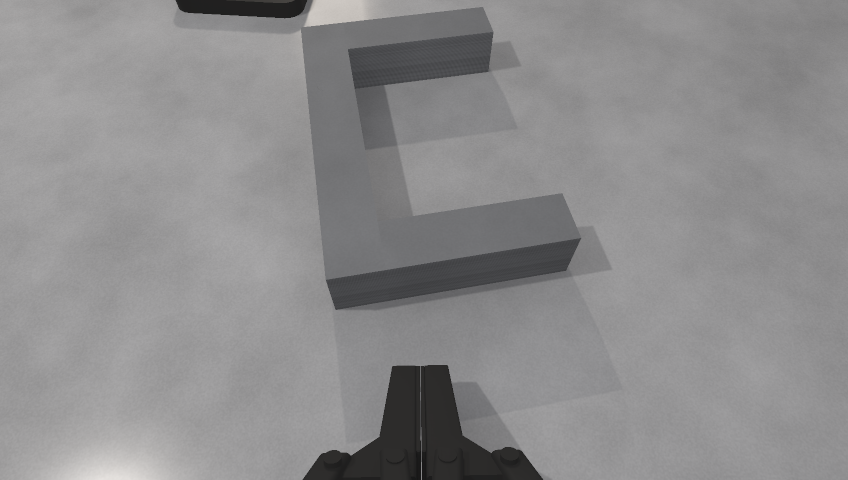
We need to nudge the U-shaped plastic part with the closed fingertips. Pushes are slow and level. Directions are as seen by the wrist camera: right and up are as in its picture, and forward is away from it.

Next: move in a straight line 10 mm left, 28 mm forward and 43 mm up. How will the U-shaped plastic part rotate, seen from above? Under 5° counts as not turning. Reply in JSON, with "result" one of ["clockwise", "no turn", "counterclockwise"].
{"result": "no turn"}

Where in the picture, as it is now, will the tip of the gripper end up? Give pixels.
(394, 248)

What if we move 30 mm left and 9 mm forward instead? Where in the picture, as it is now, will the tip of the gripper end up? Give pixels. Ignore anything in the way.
(332, 373)

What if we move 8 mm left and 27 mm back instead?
(390, 408)

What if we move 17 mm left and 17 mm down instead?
(366, 433)
